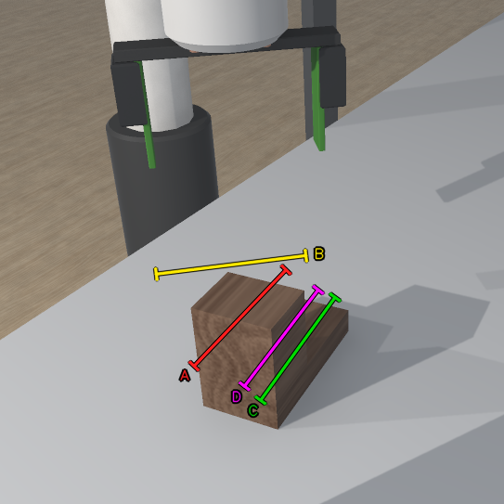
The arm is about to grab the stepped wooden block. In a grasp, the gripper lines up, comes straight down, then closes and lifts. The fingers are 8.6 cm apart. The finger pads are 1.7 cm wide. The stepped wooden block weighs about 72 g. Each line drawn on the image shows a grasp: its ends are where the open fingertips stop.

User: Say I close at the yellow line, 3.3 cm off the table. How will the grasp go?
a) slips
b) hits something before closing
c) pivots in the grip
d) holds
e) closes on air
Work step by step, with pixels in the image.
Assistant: Open fingertips: [156, 274] and [305, 255]
Way in: clear.
Between the pads: nothing. They close 4.3 cm to the side of it.
Answer: e
